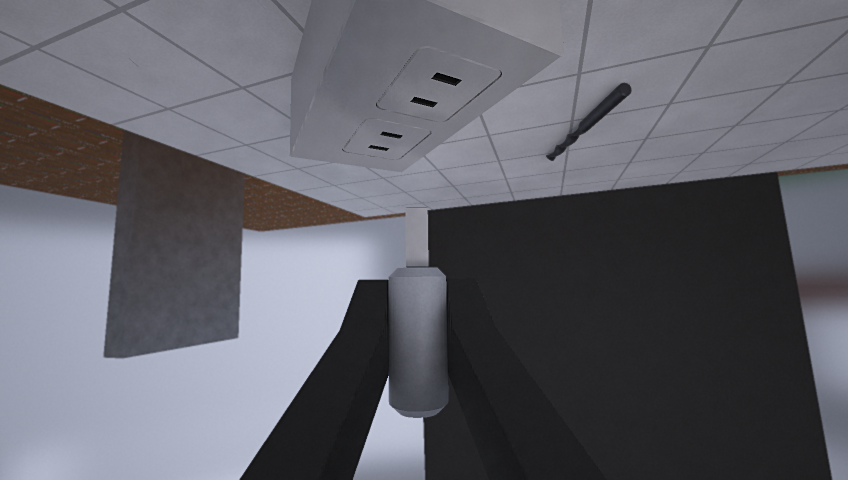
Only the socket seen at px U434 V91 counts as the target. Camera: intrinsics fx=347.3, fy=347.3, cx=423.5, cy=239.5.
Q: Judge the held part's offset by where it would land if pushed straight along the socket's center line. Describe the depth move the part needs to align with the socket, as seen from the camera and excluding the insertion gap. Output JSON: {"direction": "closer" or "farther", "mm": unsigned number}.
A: {"direction": "closer", "mm": 12}
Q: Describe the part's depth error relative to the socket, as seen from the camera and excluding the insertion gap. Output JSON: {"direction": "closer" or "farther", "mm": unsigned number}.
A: {"direction": "farther", "mm": 12}
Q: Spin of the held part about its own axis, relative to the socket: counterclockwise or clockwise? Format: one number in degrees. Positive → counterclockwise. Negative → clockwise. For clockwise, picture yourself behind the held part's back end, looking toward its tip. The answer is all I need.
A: 26.7
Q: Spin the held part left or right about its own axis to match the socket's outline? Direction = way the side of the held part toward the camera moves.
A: right
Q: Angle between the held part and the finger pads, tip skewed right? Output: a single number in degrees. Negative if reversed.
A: 0.0
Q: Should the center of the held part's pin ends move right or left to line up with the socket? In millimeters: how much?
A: right, 7 mm
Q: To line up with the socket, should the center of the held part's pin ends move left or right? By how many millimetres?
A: right, 7 mm
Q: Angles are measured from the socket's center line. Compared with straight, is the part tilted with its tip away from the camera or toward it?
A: It's tilted with its tip toward the camera.
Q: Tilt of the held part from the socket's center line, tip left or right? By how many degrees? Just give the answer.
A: right, 1.2°
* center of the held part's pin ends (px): (416, 211)
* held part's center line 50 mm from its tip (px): (418, 381)
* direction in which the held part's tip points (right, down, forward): [-0.01, -0.99, 0.10]
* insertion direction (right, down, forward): [-0.03, -0.99, 0.14]
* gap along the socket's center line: 32 mm
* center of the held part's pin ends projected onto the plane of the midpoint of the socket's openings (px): (413, 113)
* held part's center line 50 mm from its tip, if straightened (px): (421, 383)
